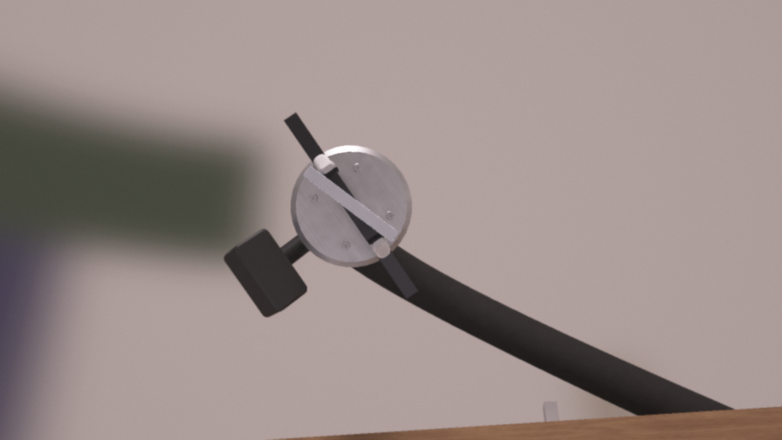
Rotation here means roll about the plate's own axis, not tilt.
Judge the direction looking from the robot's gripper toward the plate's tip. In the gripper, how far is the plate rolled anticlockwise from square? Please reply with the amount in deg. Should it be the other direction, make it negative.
-19
